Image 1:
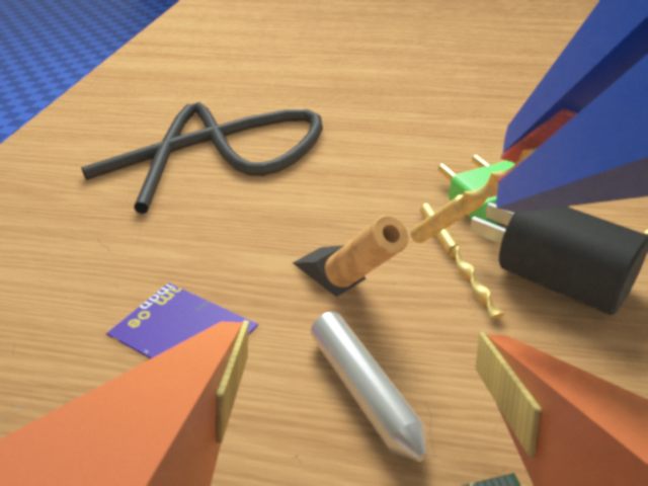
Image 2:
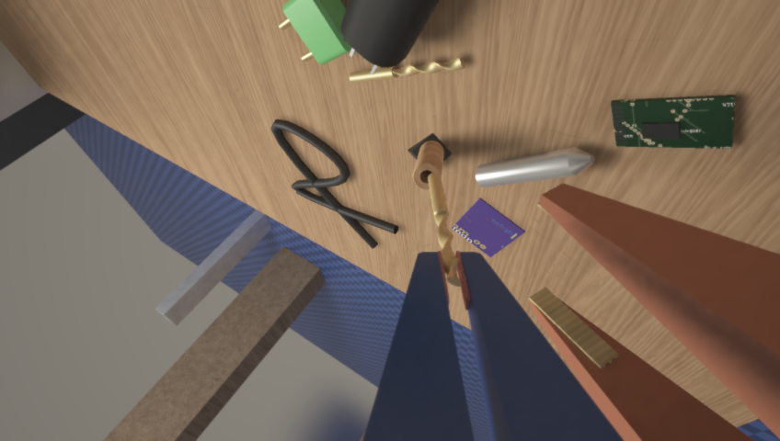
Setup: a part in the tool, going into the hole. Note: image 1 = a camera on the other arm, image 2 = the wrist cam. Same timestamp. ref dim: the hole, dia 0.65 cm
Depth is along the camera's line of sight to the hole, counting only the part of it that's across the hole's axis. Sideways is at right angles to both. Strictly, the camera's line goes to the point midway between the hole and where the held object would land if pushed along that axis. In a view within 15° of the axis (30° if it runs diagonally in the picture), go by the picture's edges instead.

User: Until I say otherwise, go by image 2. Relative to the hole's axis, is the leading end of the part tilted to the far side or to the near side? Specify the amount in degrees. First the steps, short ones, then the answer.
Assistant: Leading end at [434, 177]
50 mm back along its center line: [446, 243]
If it were straight, that would be at [426, 226]
The difference has a component of 13.9 px to the far side
At about 2.68 px/mm, that's 13.9 / 2.68 = 5.2 mm
Its back end leans asin(5.2 / 50) = 6° that way, so its leading end points to the near side
So: near side, 6°

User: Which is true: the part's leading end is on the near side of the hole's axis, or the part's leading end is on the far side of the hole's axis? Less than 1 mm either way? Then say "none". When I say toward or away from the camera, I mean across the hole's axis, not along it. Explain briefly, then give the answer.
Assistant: Image 2: leading end at [434, 177], hole at [426, 176]
Image 1: leading end at [418, 235], hole at [391, 233]
Let g be the gap along the axis, d the offset away from image 2's camera, and s the offset to the right in image 2
s ≈ 3.3 mm
In image 2 it looks -0.2 mm out along the axis: 0.33 g + 0.94 d - 0.02 s = -0.2
In image 1 it looks 6.5 mm out along the axis: 0.59 g - 0.44 d - 0.68 s = 6.5
Solving: g = 11.7 mm, d = -4.2 mm
So: near side

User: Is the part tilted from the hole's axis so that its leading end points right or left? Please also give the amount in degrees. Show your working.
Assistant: Leading end at [434, 177]
50 mm back along its center line: [446, 243]
If it were straight, that would be at [426, 226]
The difference has a component of 23.3 px right
At about 3.01 px/mm, that's 23.3 / 3.01 = 7.7 mm
Its back end leans asin(7.7 / 50) = 9° that way, so its leading end points left
So: left, 9°

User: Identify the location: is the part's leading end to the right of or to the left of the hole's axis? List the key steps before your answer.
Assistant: Leading end at [434, 177], hole at [426, 176]
Gap along the axis ≈ 11.6 mm
Pushed straight in, it lands at [435, 169]
Its miss has a component of 7.2 px right
Scale that way ≈ 2.19 px/mm
Offset = 7.2 / 2.19 = 3.3 mm
So: right
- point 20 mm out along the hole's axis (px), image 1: [423, 210]
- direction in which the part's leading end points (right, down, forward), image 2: [0.00, -0.53, 0.85]
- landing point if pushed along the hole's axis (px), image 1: [399, 247]
